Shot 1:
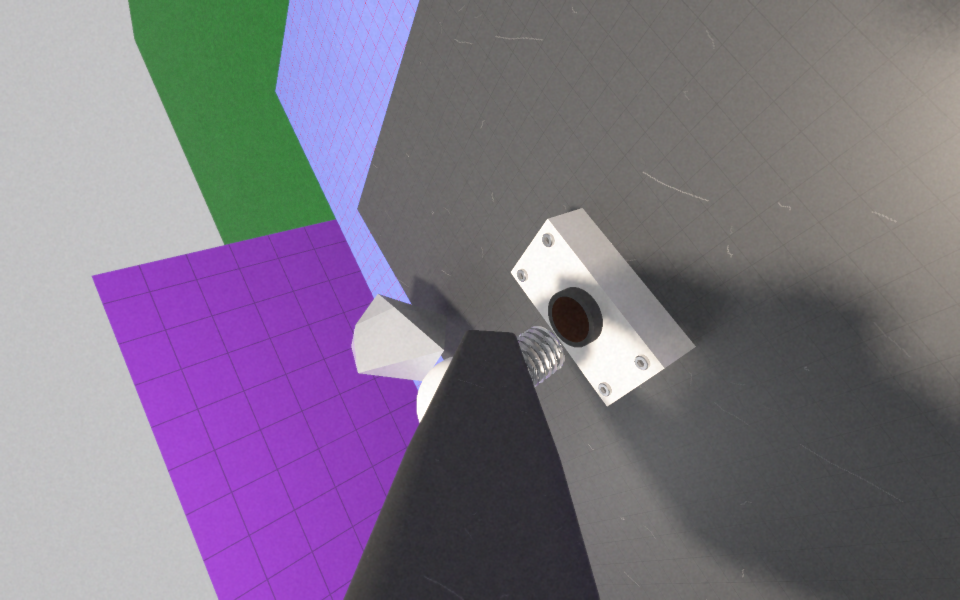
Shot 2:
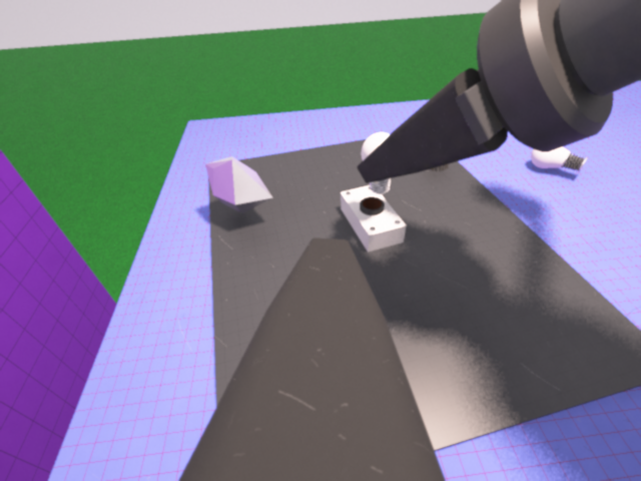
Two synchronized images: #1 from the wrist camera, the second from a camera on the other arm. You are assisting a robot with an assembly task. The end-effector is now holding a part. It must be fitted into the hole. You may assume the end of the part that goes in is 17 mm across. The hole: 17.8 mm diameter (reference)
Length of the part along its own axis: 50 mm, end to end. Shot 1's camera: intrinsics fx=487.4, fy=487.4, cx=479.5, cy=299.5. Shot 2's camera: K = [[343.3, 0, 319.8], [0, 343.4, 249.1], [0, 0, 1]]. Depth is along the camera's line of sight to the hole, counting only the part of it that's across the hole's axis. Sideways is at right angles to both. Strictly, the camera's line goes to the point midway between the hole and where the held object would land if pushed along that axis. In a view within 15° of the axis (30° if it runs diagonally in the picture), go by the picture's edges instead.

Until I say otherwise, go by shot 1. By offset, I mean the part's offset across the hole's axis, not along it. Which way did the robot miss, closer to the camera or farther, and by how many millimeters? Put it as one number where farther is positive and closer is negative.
-4.2 mm

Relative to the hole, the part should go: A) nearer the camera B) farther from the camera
B

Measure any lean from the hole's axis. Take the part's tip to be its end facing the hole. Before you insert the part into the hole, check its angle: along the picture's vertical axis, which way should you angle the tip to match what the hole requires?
Down

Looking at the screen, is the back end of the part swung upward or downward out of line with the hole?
downward

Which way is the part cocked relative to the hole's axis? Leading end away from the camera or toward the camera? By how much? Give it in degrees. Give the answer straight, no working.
5° toward

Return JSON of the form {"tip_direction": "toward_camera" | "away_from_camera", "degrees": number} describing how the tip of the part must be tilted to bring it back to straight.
{"tip_direction": "away_from_camera", "degrees": 5}
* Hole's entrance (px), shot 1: (569, 319)
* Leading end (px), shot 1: (546, 346)
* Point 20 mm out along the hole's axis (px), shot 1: (530, 338)
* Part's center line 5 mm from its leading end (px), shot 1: (536, 354)
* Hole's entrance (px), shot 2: (372, 203)
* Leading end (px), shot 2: (379, 188)
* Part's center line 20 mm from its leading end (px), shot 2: (380, 169)
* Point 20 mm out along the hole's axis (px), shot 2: (373, 184)
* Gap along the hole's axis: 18.8 mm
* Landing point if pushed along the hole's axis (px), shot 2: (378, 206)
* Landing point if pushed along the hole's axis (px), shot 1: (583, 327)
